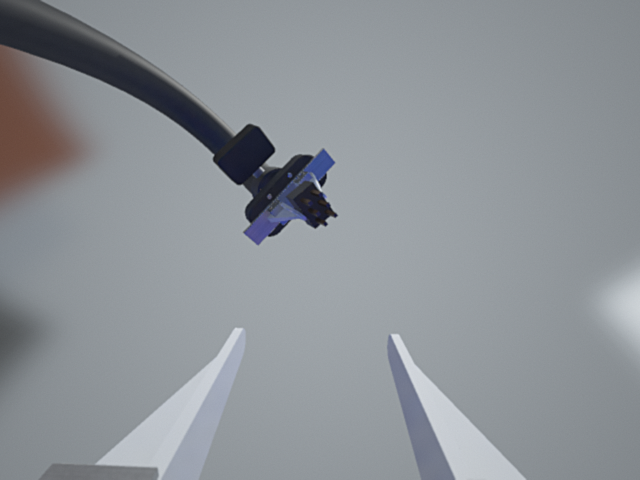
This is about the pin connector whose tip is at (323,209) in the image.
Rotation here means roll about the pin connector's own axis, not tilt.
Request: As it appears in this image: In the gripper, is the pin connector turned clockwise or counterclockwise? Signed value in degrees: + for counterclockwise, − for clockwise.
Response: -7
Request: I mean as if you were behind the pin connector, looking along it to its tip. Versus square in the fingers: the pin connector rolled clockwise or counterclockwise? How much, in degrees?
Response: counterclockwise, 7°
